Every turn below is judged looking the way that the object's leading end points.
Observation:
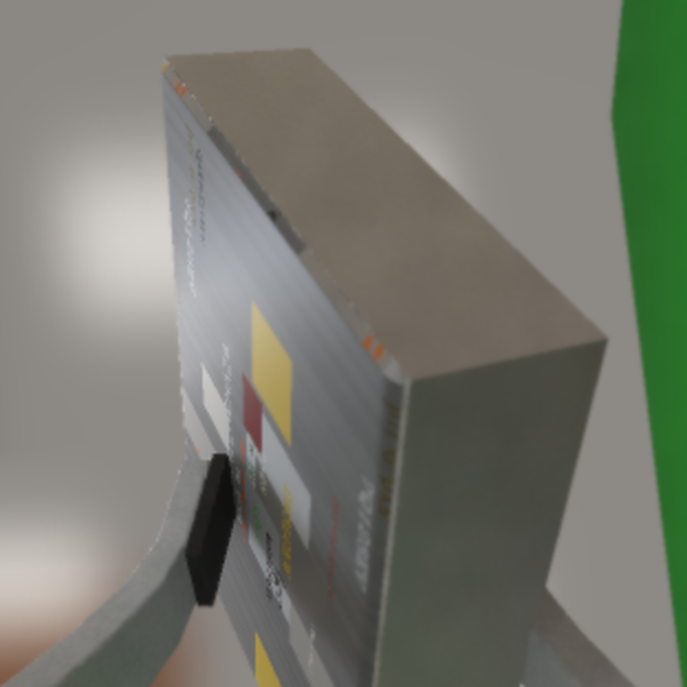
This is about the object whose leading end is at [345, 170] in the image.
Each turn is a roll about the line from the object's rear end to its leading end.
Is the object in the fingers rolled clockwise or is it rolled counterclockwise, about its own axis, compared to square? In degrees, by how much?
clockwise, 28°
